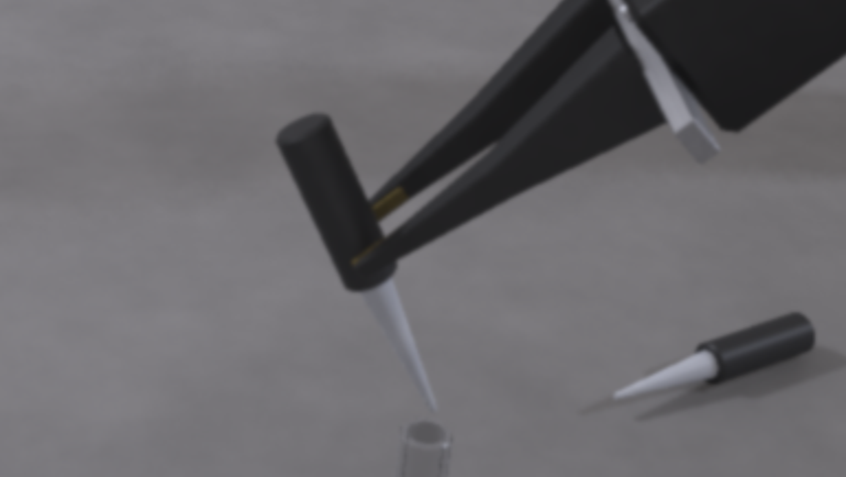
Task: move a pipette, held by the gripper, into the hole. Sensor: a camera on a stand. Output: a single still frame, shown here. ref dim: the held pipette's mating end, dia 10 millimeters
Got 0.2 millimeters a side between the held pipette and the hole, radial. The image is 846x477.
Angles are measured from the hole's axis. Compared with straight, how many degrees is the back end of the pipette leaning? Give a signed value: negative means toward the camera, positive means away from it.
+5°

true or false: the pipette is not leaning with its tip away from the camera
true

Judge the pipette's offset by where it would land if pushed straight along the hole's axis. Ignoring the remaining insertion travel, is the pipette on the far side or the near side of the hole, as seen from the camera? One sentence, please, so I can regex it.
It is on the far side.

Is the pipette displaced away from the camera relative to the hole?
Yes

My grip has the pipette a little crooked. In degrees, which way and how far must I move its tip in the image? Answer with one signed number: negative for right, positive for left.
29°

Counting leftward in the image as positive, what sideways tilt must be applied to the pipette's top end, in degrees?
-29°
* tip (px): (433, 409)
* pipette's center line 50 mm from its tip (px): (363, 258)
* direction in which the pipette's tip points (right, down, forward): [0.40, 0.85, 0.35]
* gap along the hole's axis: 4.2 mm
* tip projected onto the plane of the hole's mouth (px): (432, 422)
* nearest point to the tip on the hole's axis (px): (428, 420)
